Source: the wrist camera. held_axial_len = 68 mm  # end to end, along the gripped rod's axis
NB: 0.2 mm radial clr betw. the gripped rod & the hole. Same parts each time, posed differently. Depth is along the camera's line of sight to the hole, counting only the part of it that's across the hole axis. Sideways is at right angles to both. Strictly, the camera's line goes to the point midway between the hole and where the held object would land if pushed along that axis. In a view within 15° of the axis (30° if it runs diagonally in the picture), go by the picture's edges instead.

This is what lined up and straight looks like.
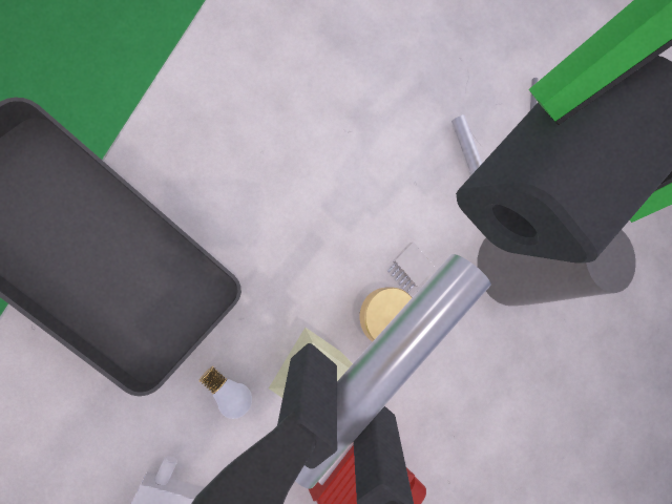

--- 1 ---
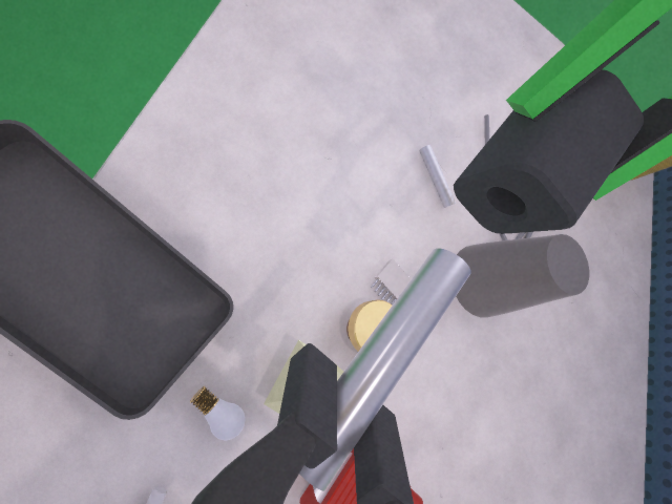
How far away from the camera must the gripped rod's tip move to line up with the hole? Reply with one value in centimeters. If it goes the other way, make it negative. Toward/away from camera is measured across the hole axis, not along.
0.52

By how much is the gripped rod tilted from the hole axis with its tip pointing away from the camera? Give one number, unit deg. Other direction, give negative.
4

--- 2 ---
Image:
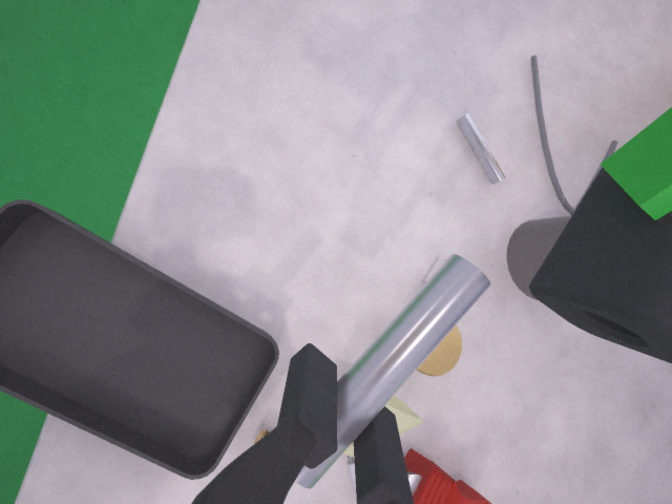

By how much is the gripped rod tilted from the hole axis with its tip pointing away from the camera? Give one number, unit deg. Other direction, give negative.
7

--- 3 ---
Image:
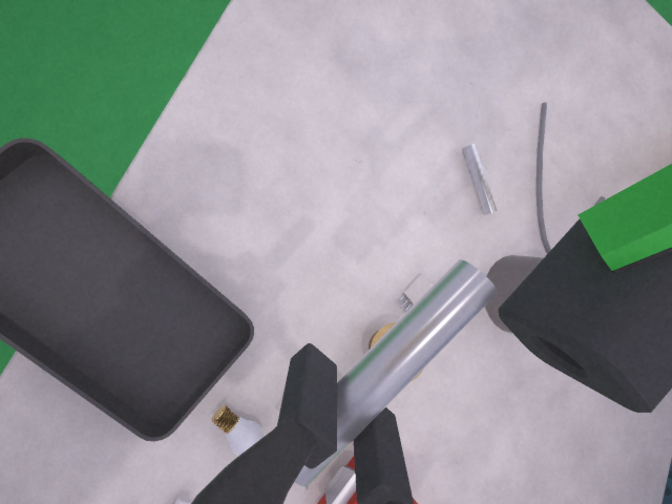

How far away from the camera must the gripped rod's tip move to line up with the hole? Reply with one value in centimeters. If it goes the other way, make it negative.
1.78

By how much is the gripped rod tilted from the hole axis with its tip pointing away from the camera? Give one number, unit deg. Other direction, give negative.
-1

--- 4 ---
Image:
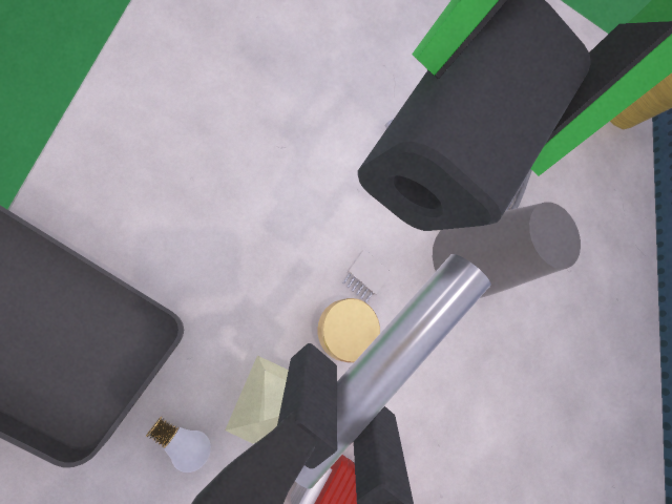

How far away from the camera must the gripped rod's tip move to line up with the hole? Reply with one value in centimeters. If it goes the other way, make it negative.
-1.48

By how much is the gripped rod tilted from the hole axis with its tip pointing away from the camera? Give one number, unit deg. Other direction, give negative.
-3

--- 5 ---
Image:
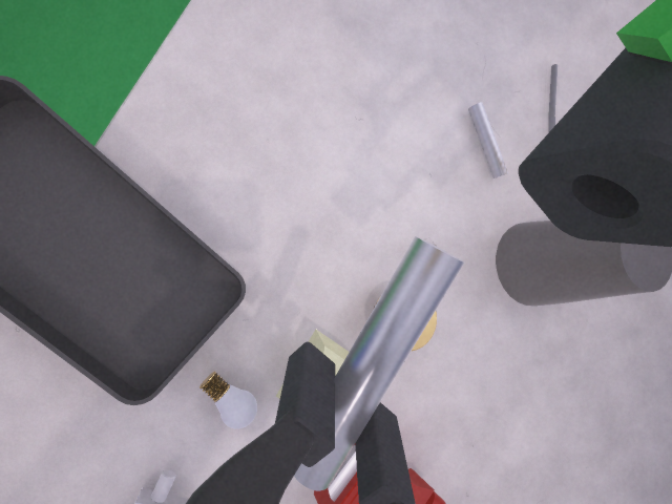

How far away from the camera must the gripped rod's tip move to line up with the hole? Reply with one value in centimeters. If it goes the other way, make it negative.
-0.49

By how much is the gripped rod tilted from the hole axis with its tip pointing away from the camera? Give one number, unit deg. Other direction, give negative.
-18

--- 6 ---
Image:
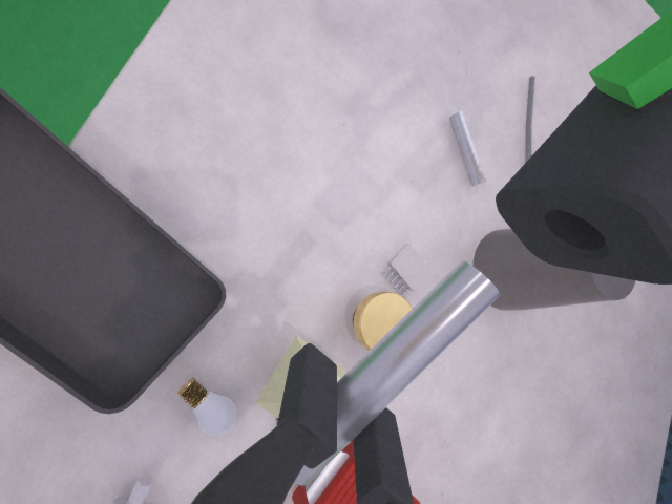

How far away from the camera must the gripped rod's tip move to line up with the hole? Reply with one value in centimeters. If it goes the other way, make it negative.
-1.14

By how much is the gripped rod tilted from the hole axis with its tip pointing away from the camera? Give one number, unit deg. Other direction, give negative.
-5

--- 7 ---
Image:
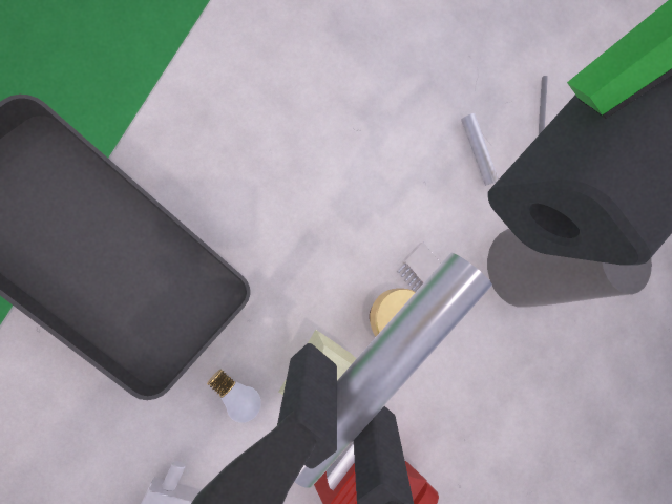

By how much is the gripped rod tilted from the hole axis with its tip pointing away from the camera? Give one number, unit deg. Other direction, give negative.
-6
